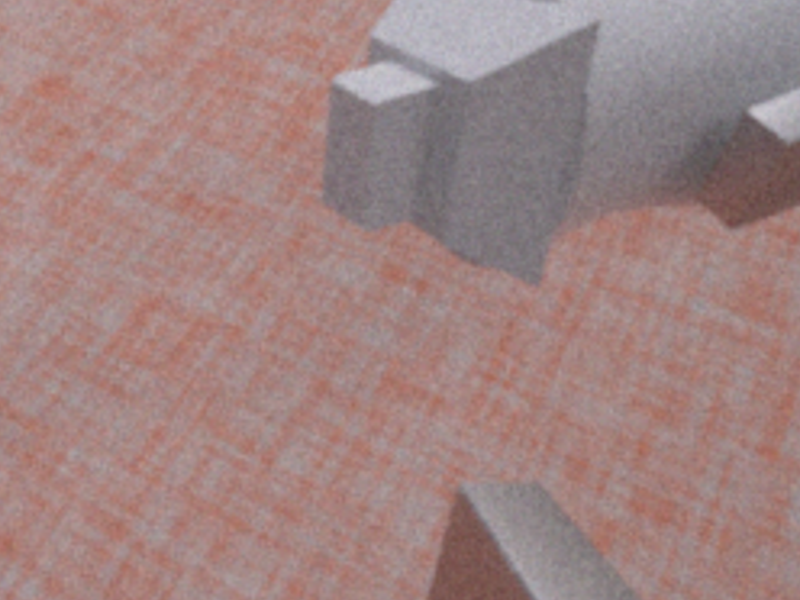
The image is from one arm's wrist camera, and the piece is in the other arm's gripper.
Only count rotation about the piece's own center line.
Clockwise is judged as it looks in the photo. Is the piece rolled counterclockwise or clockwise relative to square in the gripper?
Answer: Counterclockwise
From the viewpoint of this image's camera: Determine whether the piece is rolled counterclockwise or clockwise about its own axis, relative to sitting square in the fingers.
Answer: Counterclockwise
